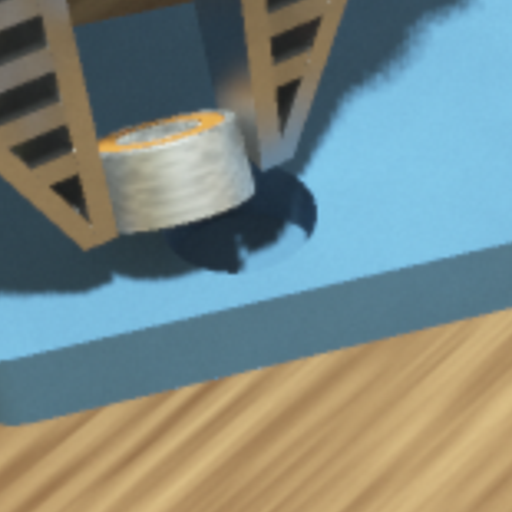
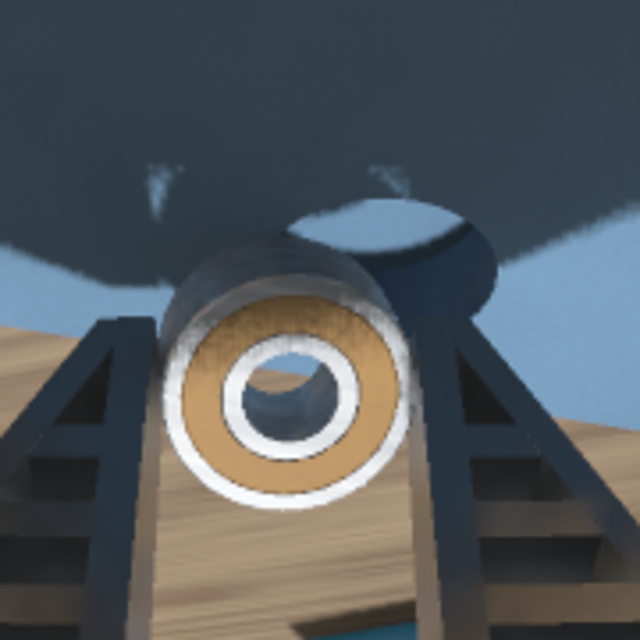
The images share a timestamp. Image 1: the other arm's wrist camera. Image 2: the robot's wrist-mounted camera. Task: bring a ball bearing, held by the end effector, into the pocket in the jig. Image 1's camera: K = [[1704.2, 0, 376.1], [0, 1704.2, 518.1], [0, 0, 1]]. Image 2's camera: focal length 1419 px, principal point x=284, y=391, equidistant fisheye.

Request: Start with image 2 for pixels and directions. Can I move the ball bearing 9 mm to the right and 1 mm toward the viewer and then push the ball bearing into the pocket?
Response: Not yet. Tilt the ball bearing's tail end 8 degrees to the left and 31 degrees away from the viewer, pivoting on its leading end. Then make that move, and guide it straight in.
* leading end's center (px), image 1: x=177, y=206
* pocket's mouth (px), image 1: x=239, y=216
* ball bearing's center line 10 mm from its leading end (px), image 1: x=158, y=133
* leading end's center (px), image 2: x=277, y=350
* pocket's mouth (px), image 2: x=378, y=279
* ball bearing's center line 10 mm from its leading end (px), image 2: x=290, y=397
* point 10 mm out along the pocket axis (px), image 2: x=383, y=367
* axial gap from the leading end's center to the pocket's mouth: 8 mm
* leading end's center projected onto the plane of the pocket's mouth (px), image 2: x=277, y=285
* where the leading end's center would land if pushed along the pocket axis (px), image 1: x=183, y=246
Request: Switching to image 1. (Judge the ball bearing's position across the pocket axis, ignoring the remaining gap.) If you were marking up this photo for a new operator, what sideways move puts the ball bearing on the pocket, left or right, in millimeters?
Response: Right, 8 mm
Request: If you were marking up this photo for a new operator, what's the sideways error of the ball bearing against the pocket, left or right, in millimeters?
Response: Left, 8 mm
